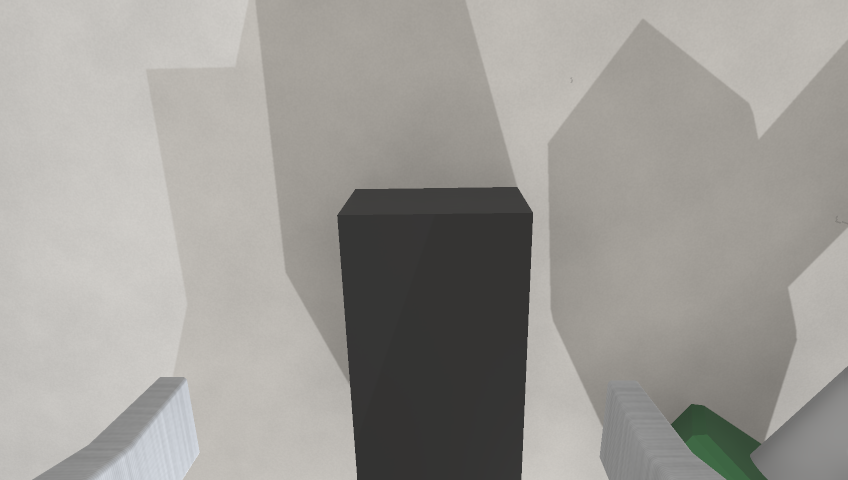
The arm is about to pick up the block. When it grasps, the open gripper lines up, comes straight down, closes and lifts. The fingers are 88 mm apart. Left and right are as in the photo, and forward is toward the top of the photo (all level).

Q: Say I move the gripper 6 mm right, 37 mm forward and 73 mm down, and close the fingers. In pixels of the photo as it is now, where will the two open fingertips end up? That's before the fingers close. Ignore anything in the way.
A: (297, 180) and (570, 179)

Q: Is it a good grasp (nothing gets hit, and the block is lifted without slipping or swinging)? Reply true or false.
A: true
